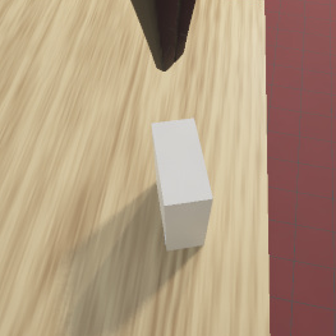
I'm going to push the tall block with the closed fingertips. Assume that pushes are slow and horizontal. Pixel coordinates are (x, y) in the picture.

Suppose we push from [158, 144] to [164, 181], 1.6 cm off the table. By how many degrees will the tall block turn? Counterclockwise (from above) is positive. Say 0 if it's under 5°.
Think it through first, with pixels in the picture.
In the picture, it goes mostly down.
The center of mass is at [179, 188]. Projected to the push's height, it's at [179, 200].
The push's line passes left of the center of mass.
Pushing down, left of the center of mass, turns it counterclockwise.
Answer: 26
